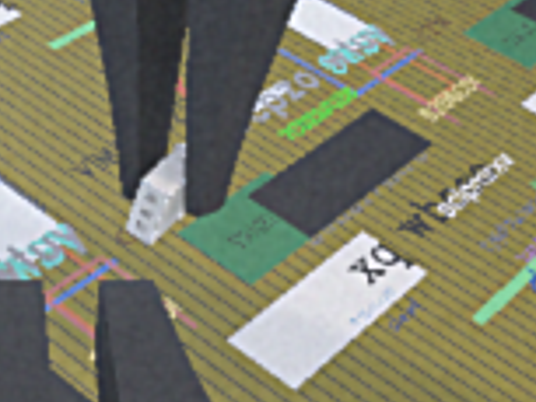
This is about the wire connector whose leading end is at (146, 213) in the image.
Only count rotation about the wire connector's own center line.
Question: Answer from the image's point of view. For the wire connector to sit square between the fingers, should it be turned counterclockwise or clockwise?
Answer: Counterclockwise

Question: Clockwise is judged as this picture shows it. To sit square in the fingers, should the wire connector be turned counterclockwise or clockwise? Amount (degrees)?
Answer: Counterclockwise, 27°
